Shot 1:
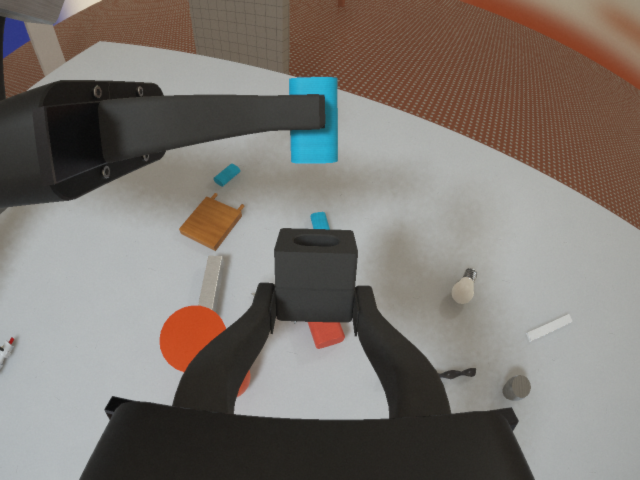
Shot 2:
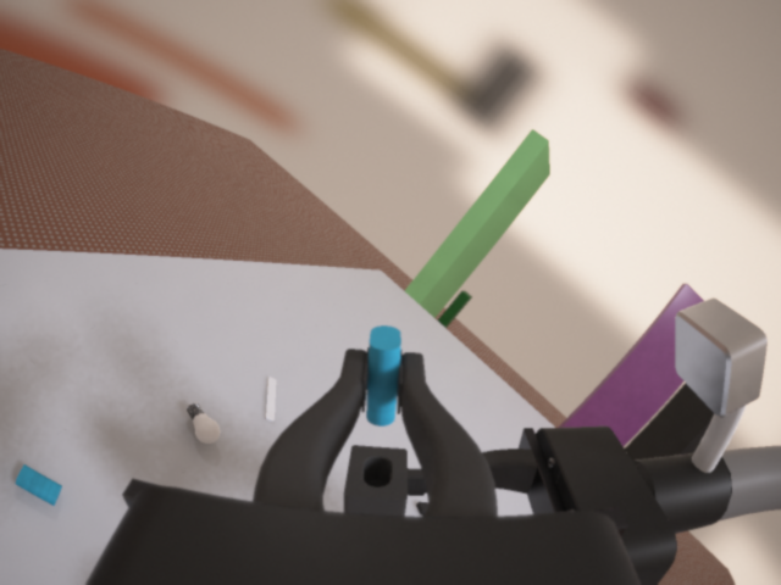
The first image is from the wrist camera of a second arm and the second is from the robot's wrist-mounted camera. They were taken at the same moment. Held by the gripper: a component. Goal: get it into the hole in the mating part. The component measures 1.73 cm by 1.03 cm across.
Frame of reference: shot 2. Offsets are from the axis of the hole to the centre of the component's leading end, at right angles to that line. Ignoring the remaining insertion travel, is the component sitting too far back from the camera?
No.
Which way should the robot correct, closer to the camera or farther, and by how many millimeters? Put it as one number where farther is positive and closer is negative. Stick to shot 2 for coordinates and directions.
+1.6 mm
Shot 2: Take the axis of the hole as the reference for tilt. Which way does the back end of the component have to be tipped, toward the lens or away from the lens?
Away from the lens
